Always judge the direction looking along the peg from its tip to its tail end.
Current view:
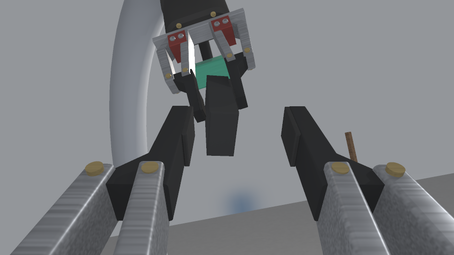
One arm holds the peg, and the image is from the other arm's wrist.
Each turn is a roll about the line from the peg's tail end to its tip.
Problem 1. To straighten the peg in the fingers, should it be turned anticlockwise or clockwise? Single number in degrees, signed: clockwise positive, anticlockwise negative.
-22
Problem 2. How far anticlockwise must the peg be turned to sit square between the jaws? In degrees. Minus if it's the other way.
22
